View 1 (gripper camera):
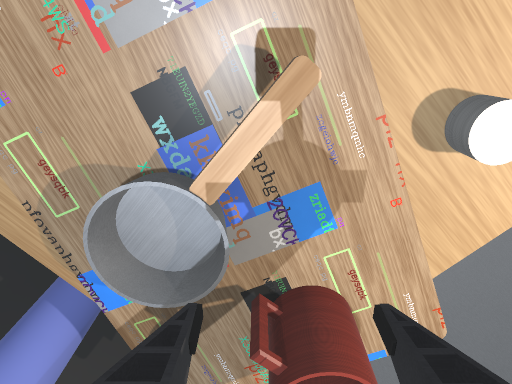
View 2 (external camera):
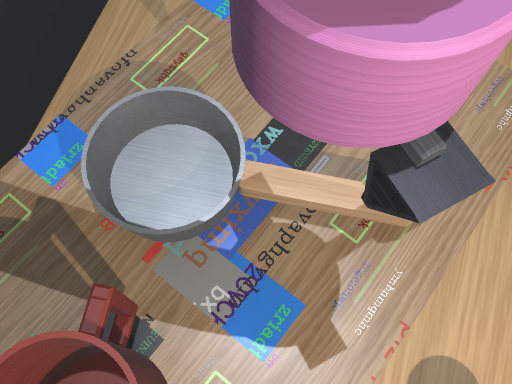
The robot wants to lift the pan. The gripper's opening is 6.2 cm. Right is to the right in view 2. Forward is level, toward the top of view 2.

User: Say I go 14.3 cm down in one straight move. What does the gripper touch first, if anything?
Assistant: The pan
